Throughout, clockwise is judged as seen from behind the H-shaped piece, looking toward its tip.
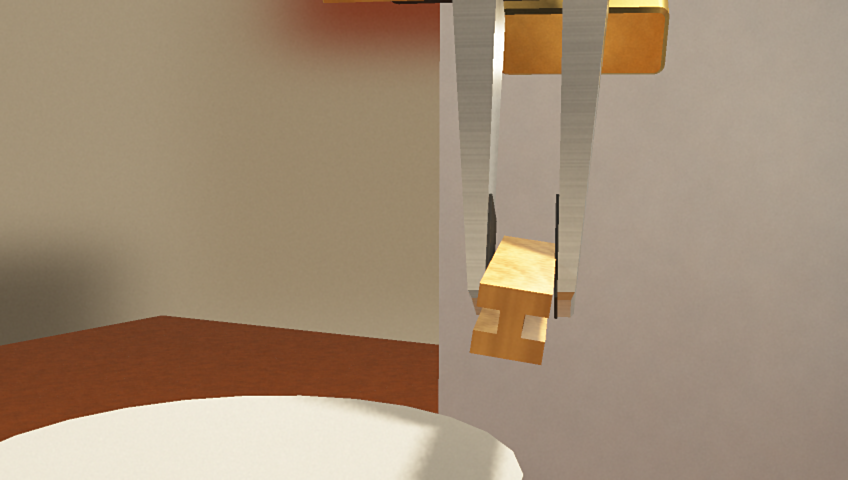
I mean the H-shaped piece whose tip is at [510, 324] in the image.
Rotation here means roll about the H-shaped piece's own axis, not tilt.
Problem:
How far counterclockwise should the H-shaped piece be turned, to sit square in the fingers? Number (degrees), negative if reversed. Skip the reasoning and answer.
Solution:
-8

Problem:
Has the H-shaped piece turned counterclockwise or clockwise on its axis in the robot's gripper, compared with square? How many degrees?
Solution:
Counterclockwise, 8 degrees
